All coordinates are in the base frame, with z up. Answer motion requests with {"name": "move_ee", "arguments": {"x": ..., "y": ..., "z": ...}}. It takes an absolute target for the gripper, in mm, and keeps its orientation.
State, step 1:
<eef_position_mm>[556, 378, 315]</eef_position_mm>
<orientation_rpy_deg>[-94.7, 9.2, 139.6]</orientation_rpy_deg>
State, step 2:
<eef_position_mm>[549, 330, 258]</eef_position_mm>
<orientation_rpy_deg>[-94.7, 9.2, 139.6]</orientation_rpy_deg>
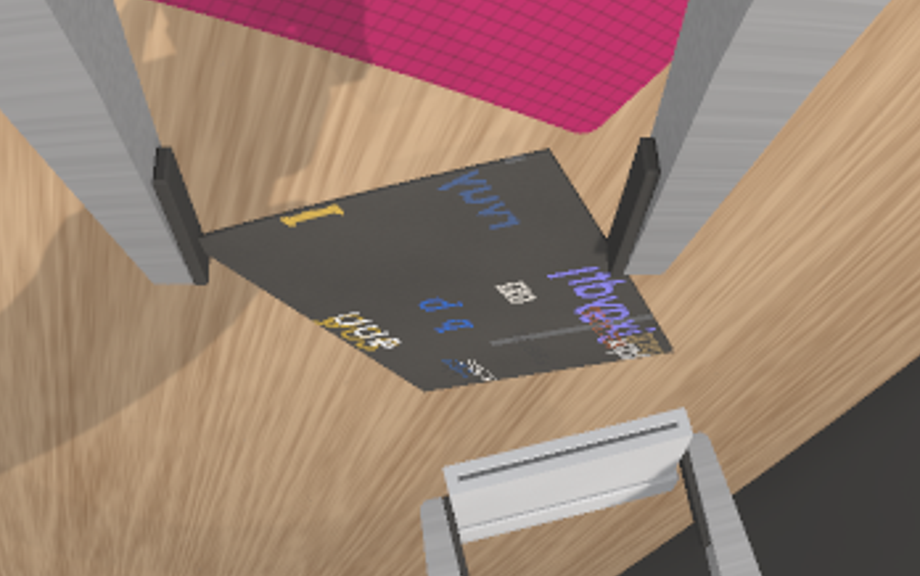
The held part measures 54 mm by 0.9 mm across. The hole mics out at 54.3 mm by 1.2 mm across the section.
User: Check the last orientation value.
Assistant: [-94.7, 9.2, 139.6]
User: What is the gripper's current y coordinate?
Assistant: 330
